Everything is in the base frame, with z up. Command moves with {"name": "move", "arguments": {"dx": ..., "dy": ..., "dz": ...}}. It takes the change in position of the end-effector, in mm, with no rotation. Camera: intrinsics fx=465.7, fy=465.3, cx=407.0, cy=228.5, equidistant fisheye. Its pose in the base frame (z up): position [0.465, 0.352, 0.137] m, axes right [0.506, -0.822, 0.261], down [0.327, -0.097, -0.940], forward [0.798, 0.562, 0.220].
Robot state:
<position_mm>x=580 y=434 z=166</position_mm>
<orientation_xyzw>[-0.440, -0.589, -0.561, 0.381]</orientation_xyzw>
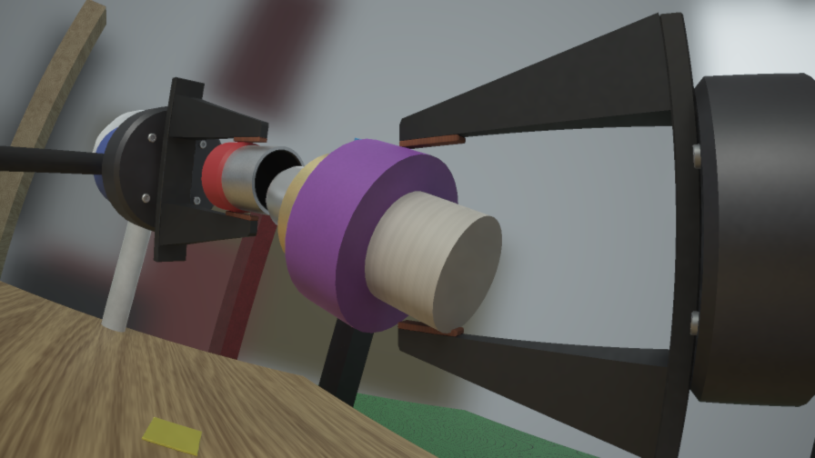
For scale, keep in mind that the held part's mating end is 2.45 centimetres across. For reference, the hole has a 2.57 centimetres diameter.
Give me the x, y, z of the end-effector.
x=580 y=434 z=166
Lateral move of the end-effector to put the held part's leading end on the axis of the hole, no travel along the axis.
{"name": "move", "arguments": {"dx": 6, "dy": 0, "dz": 7}}
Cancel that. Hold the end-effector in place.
{"name": "move", "arguments": {"dx": 0, "dy": 0, "dz": 0}}
